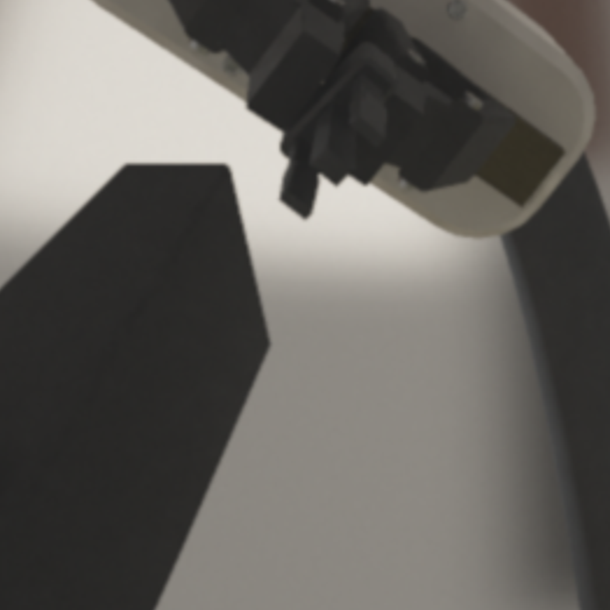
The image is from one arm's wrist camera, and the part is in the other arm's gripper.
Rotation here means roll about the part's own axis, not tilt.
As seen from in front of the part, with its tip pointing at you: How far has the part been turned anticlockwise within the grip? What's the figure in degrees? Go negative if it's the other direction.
-6
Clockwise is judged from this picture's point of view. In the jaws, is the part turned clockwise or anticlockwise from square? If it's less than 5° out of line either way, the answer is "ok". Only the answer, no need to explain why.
clockwise
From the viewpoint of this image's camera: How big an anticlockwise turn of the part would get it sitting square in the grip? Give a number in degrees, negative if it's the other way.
+6
